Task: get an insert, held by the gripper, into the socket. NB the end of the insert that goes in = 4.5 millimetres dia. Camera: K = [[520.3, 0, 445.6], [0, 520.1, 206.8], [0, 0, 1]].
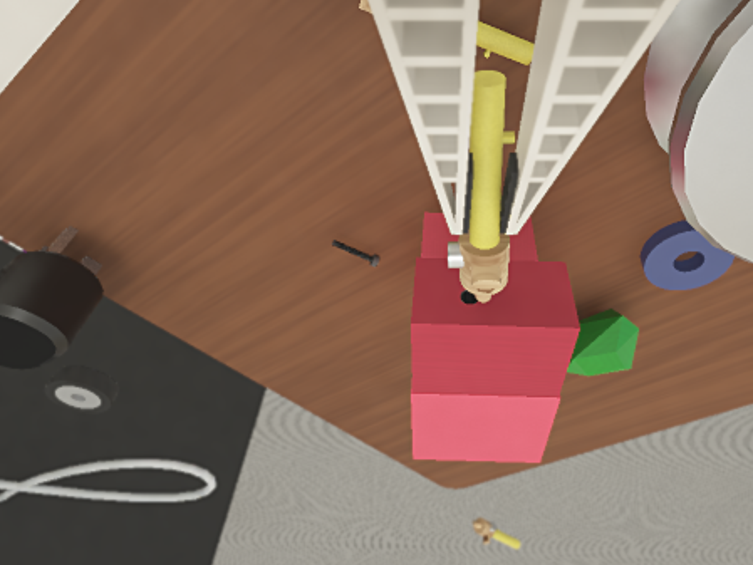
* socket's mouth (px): [469, 297]
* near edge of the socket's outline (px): [468, 303]
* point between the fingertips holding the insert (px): [483, 224]
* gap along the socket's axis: 2 mm
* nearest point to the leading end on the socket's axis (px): [470, 291]
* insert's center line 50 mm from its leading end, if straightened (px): [500, 143]
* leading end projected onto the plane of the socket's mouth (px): [482, 303]

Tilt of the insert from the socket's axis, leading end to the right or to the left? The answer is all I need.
right

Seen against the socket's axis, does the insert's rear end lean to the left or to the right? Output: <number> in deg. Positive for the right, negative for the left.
-3

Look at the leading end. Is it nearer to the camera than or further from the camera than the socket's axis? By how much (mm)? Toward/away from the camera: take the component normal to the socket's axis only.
nearer, 2 mm

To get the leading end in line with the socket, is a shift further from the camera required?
yes

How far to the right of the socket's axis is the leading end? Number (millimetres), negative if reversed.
4
